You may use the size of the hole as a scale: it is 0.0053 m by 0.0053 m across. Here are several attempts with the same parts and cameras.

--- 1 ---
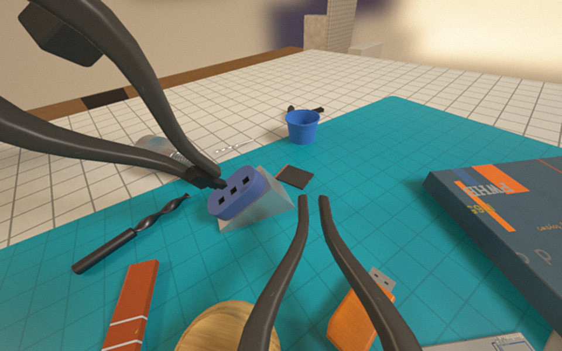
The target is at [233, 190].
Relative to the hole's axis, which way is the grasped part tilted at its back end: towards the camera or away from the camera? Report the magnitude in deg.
Towards, 20°
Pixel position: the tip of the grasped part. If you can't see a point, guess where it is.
[223, 185]
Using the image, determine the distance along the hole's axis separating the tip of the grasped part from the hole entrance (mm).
11.9 mm

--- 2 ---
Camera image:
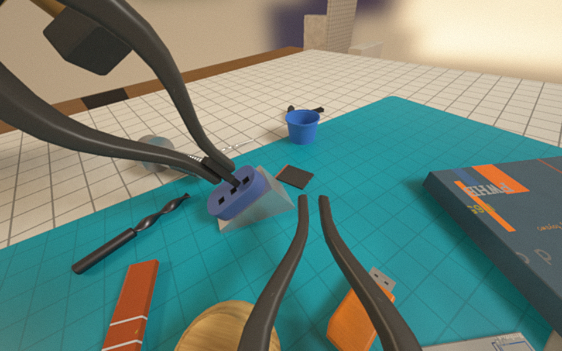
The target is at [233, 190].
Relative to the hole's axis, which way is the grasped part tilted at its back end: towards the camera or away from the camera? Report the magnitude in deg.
Away, 1°
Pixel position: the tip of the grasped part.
[237, 184]
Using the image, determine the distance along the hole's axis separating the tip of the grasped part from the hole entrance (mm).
2.1 mm

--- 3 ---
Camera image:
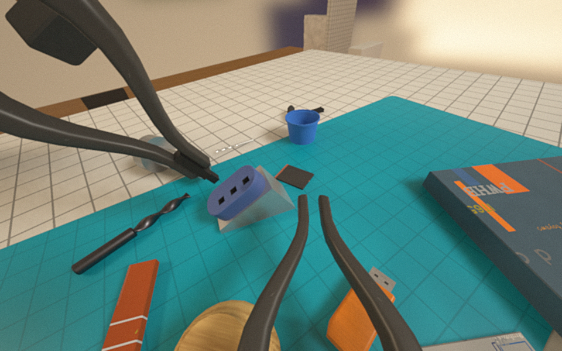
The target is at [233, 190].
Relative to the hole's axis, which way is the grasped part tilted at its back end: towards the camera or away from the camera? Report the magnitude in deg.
0°
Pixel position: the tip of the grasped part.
[216, 179]
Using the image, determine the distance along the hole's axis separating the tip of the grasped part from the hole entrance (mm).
16.8 mm
